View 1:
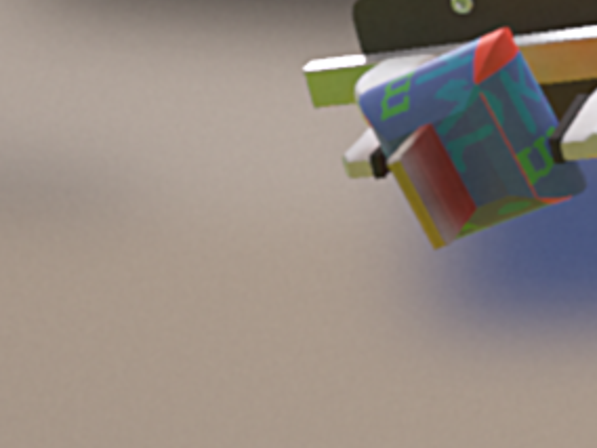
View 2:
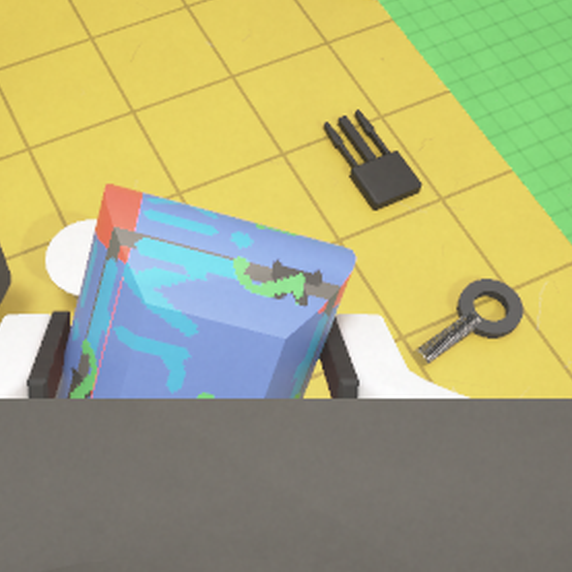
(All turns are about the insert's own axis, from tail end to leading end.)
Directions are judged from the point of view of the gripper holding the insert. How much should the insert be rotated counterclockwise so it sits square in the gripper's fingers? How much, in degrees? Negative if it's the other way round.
16

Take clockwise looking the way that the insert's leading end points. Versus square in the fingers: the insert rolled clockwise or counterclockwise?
Clockwise
